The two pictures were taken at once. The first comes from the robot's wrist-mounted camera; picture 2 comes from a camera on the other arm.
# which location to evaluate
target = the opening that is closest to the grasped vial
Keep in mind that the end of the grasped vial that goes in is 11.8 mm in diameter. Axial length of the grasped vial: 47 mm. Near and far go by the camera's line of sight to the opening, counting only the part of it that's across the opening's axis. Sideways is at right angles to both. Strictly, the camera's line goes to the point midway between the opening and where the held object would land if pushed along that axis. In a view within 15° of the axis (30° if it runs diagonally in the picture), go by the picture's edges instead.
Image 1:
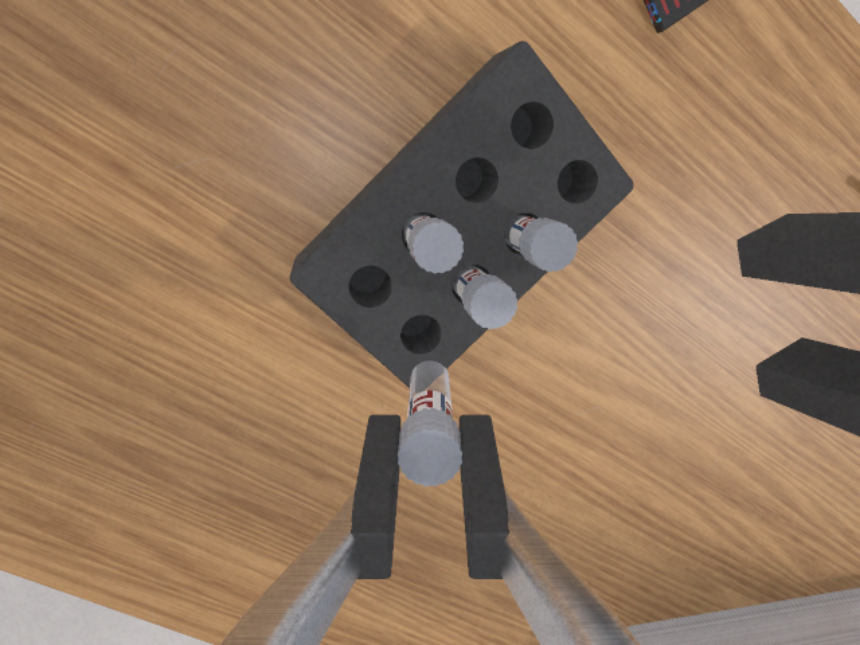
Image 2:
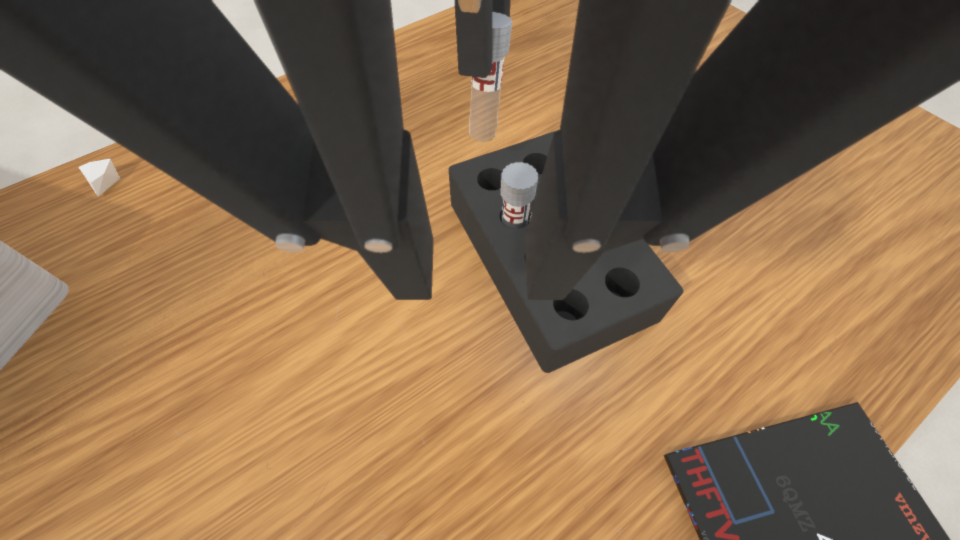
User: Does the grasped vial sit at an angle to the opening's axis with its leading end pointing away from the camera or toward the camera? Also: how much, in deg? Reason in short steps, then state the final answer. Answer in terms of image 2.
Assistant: If it were straight, the grasped vial would be seen about 48° from end-on
It's seen about 57° from end-on
Its rear end leans 57 - 48 = 9° away from the camera, so its leading end points toward the camera
Answer: toward, 9°

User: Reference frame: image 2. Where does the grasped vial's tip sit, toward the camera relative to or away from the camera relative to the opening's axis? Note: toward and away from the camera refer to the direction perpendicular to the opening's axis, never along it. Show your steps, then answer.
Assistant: Image 2: leading end at (482, 134), opening at (491, 179)
Image 1: leading end at (429, 377), opening at (421, 334)
Let g be the gap along the axis, d the offset away from image 2's camera, and s the offset to the right in image 2
s ≈ -4.9 mm
In image 2 it looks 18.7 mm out along the axis: 0.68 g + 0.74 d + 0.01 s = 18.7
In image 1 it looks -3.5 mm across the axis (right is positive): -0.99 d + 0.13 s = -3.5
Solving: g = 24.4 mm, d = 2.9 mm
Answer: away
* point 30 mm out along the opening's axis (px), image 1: (437, 366)
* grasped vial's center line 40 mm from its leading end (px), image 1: (429, 442)
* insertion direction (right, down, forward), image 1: [-0.17, -0.30, 0.94]
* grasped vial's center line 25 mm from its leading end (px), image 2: (486, 79)
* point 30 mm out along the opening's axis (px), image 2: (493, 130)
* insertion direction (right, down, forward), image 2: [0.00, 0.52, 0.85]
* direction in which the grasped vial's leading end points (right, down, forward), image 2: [-0.06, 0.65, 0.76]
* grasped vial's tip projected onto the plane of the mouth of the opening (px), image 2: (481, 174)
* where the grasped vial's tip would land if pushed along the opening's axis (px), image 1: (417, 349)

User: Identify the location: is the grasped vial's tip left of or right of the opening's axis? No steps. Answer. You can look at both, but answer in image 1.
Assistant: left

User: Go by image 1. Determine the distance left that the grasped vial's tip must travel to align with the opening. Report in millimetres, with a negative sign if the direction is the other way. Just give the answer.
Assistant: -3.3
